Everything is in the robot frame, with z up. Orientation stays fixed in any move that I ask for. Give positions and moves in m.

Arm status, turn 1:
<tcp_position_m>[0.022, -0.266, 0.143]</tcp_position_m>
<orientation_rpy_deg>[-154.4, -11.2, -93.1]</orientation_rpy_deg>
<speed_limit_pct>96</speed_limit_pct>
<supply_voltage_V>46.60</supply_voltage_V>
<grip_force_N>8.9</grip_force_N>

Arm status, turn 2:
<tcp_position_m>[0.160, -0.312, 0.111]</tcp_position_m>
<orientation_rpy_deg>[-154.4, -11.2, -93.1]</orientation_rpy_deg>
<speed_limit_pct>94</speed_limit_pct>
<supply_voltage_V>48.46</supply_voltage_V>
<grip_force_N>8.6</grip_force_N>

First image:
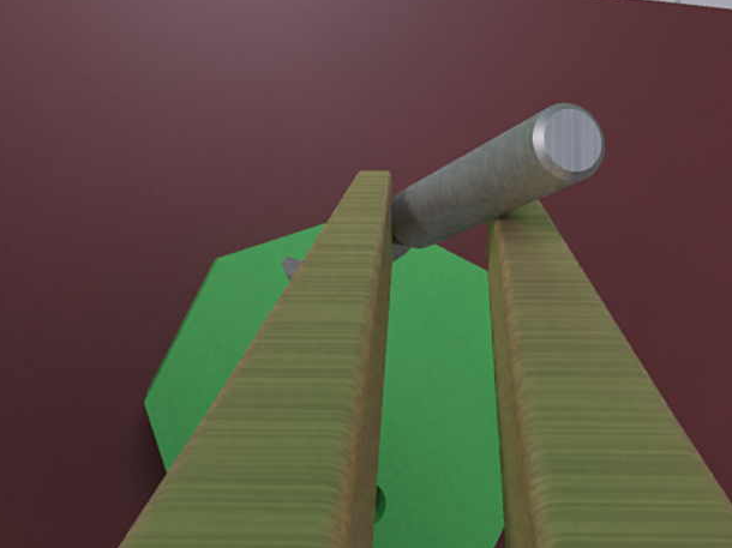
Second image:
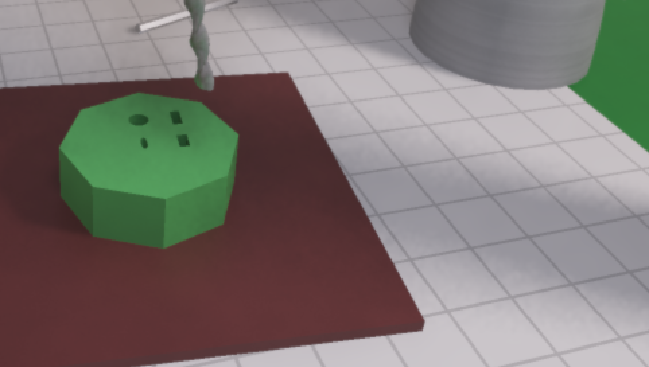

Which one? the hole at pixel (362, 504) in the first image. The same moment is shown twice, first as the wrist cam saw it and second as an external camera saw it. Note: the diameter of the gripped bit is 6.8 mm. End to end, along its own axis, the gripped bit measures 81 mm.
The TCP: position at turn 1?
[0.022, -0.266, 0.143]

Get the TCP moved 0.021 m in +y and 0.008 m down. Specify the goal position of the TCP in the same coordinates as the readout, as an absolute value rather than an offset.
[0.160, -0.291, 0.103]

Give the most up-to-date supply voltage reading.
48.46 V
